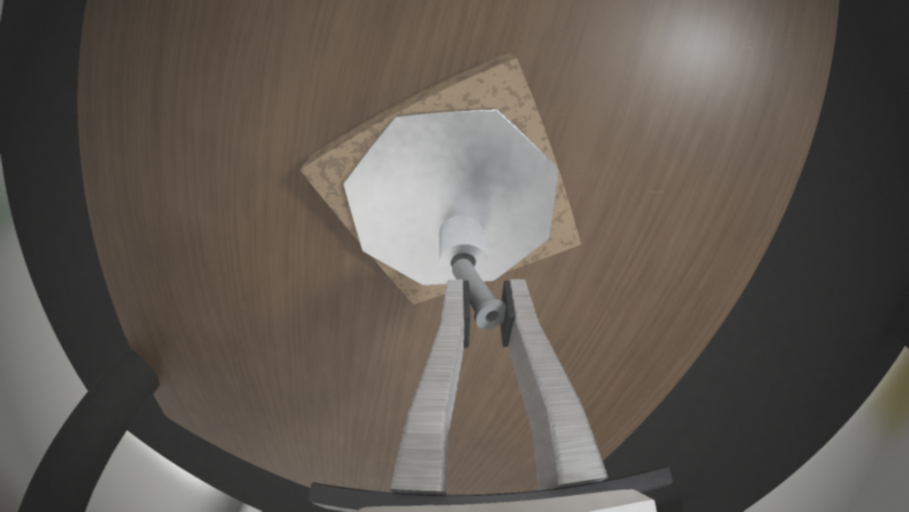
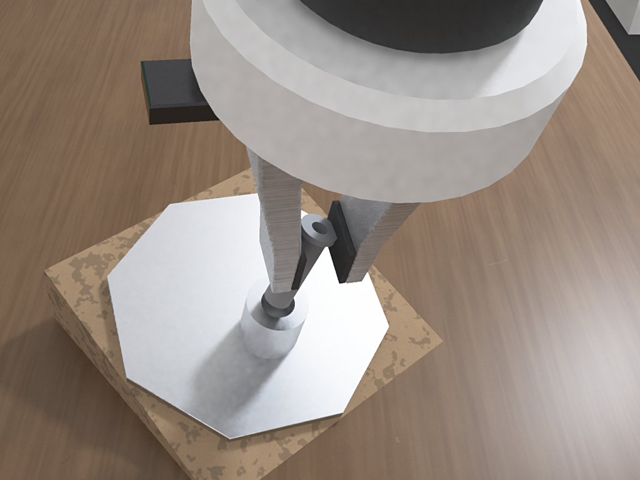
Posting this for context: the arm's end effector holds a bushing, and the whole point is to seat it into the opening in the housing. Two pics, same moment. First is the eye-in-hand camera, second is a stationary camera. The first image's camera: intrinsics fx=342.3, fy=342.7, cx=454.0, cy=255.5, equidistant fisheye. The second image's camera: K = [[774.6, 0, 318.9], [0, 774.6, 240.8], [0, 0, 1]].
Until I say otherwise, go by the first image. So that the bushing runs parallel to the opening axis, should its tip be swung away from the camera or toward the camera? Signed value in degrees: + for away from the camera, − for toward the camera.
-9

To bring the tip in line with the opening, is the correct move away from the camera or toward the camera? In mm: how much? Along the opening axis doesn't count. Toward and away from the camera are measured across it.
0.0 mm

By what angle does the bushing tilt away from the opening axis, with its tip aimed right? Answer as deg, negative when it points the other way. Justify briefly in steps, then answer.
Tip at [461, 267]
30 mm back along its center line: [489, 311]
If it were straight, that would be at [465, 324]
The difference has a component of 24.2 px right
At about 2.72 px/mm, that's 24.2 / 2.72 = 8.9 mm
Its tail end leans asin(8.9 / 30) = 17° that way, so its tip points left
=> -17
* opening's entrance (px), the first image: [463, 262]
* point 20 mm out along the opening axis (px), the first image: [465, 297]
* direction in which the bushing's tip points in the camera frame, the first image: [-0.32, -0.50, 0.80]
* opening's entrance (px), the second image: [278, 302]
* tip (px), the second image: [277, 297]
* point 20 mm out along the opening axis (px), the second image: [288, 270]
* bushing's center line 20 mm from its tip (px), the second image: [302, 256]
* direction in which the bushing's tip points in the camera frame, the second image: [-0.43, 0.69, 0.58]
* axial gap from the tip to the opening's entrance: 3.2 mm
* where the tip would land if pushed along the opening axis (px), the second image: [275, 302]
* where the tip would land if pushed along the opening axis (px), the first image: [461, 262]
